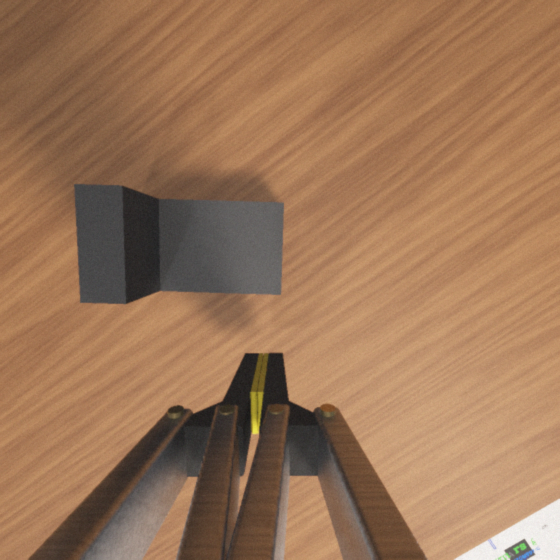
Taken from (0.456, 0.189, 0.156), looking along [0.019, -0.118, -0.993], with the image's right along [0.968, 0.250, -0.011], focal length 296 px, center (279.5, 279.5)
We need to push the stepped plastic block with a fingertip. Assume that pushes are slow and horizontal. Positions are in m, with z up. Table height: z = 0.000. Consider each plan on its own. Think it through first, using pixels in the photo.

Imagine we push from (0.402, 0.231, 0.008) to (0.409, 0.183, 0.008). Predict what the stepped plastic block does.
Center of mass: (183, 246)
Path: (196, 128) to (188, 230)
The line of the push goes through the center of mass.
That leaves almost no lever to turn it.
Answer: It slides along with almost no turn.

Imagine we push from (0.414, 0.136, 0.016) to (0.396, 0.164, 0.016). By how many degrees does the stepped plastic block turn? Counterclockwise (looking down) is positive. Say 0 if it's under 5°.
Center of mass: (183, 246)
Path: (172, 327) to (147, 262)
Looking along the push, its line passes 0.019 m left of the center of mass.
Pushing on the left turns it clockwise.
Answer: -25

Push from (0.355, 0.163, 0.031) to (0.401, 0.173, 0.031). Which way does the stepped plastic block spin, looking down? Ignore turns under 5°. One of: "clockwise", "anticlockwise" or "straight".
Center of mass: (183, 246)
Path: (35, 242) to (147, 245)
The line of the push goes through the center of mass.
That leaves almost no lever to turn it.
Answer: straight

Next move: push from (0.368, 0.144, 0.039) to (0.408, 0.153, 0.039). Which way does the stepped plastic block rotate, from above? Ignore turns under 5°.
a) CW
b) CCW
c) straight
Center of mass: (183, 246)
Path: (43, 297) to (145, 300)
Looking along the push, its line passes 0.022 m right of the center of mass.
Pushing on the right turns it counterclockwise.
Answer: b

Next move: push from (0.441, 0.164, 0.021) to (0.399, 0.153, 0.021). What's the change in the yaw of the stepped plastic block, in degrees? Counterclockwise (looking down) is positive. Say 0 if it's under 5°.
Center of mass: (183, 246)
Path: (238, 287) to (143, 287)
Looking along the push, its line passes 0.019 m left of the center of mass.
Pushing on the left turns it clockwise.
Answer: -15

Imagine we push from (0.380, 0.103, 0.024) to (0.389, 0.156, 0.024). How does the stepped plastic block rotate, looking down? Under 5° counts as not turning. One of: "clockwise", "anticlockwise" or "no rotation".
Center of mass: (183, 246)
Path: (81, 380) to (120, 277)
Looking along the push, its line passes 0.018 m left of the center of mass.
Pushing on the left turns it clockwise.
Answer: clockwise

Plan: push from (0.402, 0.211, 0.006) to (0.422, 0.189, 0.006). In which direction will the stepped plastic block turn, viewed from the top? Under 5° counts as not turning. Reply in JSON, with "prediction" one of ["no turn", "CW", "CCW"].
Center of mass: (183, 246)
Path: (188, 171) to (218, 226)
Looking along the push, its line passes 0.018 m left of the center of mass.
Pushing on the left turns it clockwise.
Answer: {"prediction": "CW"}

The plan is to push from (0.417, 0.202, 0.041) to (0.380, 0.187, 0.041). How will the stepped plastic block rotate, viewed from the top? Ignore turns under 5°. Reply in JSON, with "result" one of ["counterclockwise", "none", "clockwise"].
Center of mass: (183, 246)
Path: (191, 183) to (87, 196)
Looking along the push, its line passes 0.022 m right of the center of mass.
Pushing on the right turns it counterclockwise.
Answer: {"result": "counterclockwise"}
